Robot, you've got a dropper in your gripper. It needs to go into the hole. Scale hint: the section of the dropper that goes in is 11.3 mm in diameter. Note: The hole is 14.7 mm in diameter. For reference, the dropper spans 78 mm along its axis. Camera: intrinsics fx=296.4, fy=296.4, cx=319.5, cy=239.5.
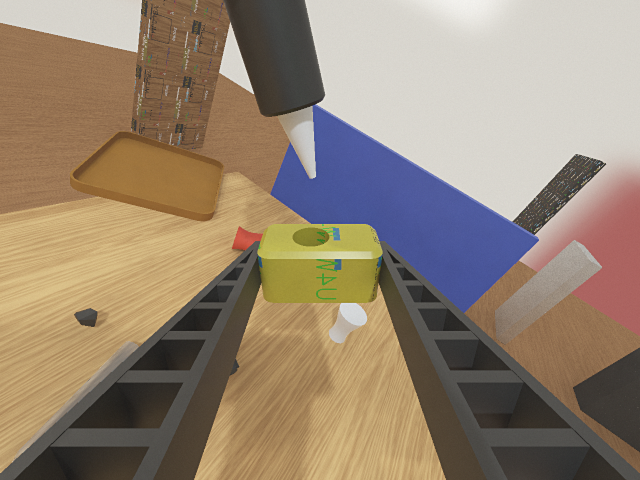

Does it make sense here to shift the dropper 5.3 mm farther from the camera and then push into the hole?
Not yet. Tilt the dropper's rear end 14° right, pivoting on its tip. Then make that move, and slide it straight in.
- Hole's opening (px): x=310, y=236
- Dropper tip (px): x=312, y=177
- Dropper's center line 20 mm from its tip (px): x=295, y=114
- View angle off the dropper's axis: 71°
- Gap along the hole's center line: 26.4 mm
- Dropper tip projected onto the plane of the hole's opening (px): x=313, y=243
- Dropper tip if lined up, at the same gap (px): x=309, y=171
